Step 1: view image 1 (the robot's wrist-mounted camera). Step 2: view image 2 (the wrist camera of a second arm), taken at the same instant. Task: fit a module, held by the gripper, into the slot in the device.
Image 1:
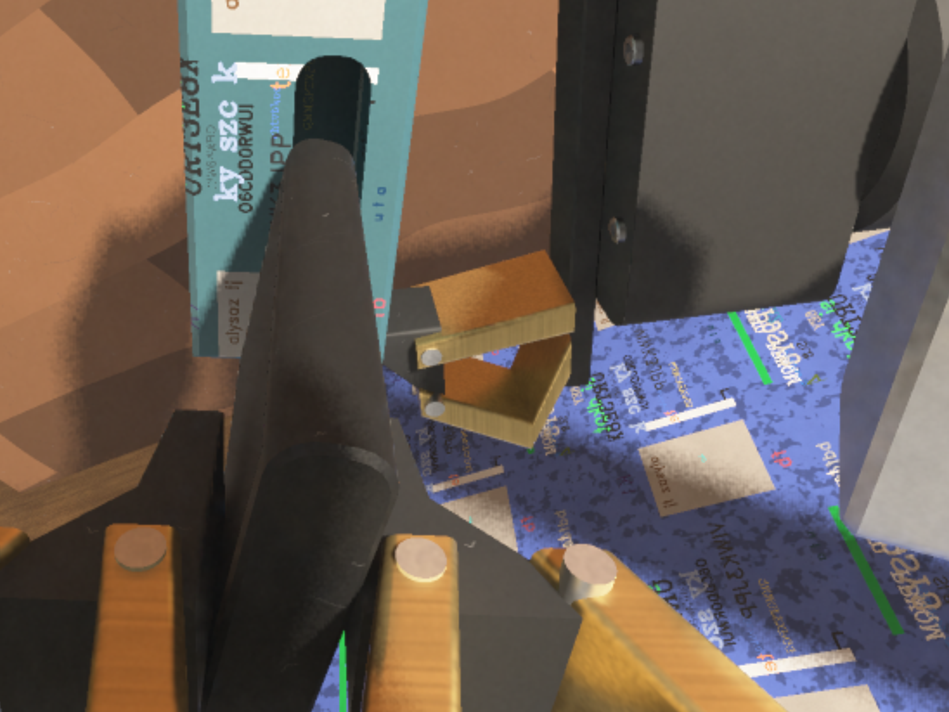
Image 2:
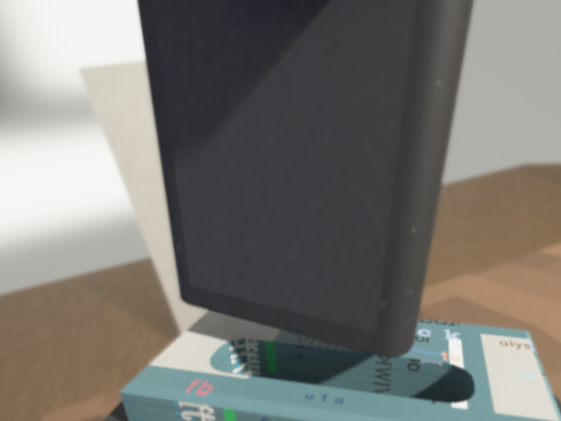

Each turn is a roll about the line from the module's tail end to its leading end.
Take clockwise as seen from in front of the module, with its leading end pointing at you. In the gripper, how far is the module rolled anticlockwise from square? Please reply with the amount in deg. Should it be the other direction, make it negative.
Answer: +11
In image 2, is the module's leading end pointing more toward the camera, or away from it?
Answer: away
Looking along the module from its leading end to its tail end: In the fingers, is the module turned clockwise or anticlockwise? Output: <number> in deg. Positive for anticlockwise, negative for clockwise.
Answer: +11
